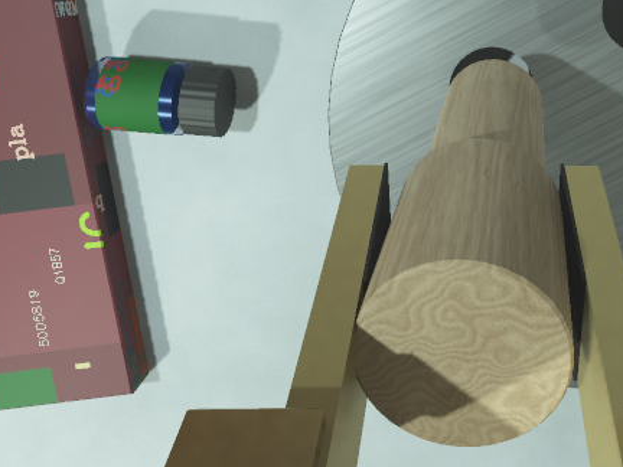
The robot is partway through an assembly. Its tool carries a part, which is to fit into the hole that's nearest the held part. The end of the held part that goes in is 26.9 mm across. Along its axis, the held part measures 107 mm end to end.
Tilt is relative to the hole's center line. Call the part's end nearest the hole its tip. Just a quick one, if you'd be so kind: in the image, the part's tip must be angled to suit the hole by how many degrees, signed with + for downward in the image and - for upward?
+9.2°
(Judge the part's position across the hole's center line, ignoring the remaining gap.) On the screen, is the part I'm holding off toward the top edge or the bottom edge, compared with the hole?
top
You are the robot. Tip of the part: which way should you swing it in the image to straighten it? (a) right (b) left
b
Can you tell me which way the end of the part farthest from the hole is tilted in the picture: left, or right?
Left
